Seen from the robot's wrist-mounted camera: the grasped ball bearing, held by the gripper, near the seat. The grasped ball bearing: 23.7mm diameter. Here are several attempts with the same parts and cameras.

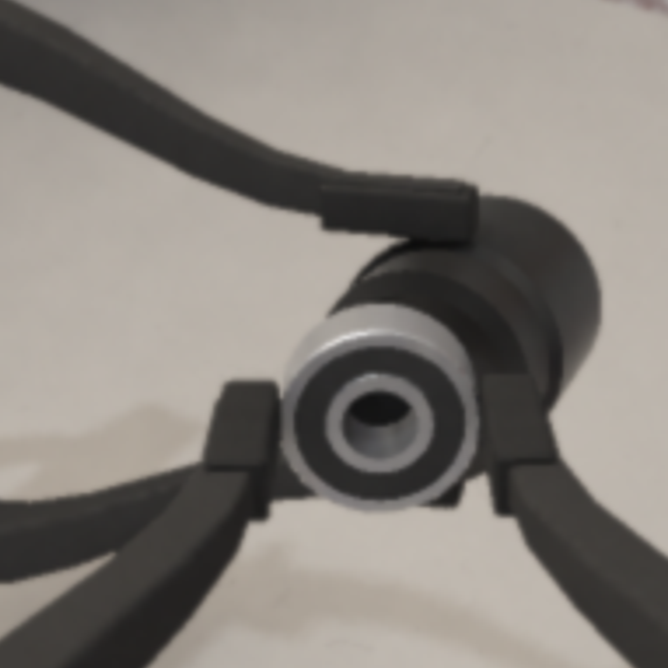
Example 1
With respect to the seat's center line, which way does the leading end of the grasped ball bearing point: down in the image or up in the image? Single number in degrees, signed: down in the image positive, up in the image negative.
-2
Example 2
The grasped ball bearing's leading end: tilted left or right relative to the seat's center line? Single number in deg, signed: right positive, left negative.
-22
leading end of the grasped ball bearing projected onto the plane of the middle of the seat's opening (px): [420, 352]
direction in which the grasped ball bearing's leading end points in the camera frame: [-0.02, -0.37, 0.93]
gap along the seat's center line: 15 mm

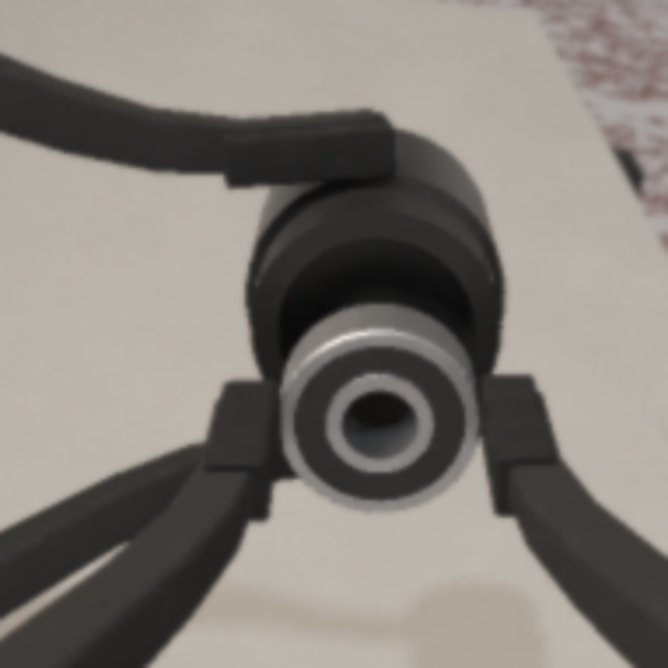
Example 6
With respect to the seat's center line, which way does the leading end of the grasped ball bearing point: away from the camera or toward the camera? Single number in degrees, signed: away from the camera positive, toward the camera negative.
0
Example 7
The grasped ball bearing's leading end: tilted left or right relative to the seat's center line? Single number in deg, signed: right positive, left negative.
0
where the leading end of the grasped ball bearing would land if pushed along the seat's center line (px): [379, 389]
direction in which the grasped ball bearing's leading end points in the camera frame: [-0.02, -0.37, 0.93]
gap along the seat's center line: 1 mm

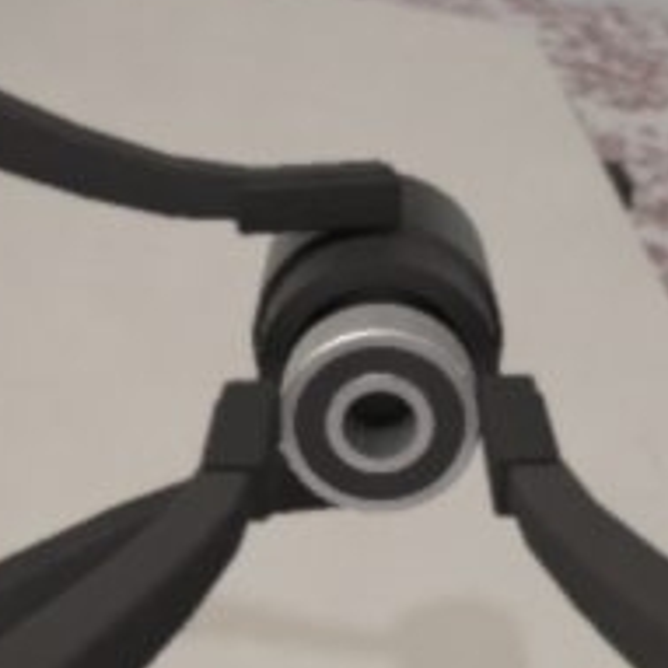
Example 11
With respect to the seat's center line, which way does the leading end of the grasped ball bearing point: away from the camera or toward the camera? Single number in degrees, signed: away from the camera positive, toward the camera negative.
0
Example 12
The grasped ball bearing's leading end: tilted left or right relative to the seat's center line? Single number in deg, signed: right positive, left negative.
0
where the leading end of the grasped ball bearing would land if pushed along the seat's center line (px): [378, 376]
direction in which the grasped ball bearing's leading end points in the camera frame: [-0.02, -0.37, 0.93]
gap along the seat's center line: 5 mm

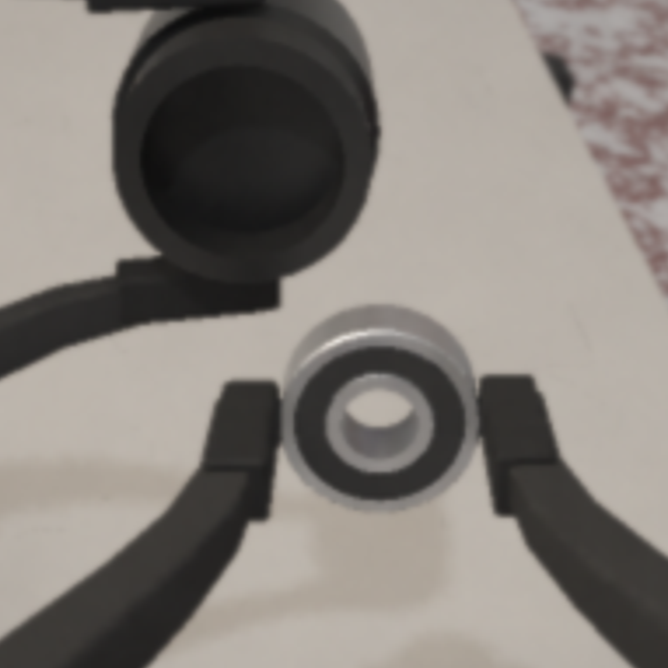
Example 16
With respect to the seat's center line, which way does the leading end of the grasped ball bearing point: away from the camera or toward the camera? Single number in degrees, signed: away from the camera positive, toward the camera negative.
4
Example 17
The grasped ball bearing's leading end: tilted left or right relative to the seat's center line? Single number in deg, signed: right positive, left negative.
2
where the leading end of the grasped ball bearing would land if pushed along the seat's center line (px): [376, 366]
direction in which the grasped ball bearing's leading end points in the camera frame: [-0.02, -0.37, 0.93]
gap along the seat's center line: 7 mm

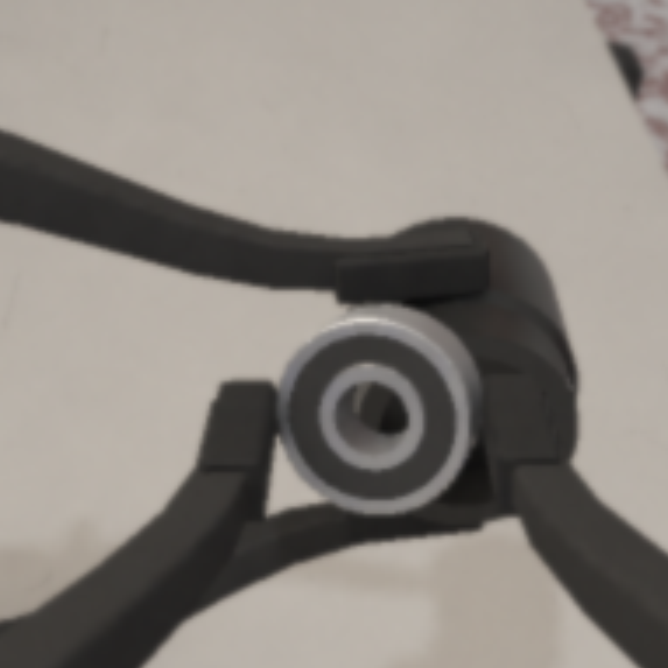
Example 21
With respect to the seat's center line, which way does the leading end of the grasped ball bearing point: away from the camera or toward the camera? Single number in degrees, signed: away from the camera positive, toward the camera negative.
17
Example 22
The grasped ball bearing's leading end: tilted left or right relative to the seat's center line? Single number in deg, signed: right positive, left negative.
12
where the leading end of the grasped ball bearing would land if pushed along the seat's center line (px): [386, 344]
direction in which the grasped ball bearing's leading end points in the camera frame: [0.22, -0.20, 0.96]
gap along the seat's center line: 14 mm
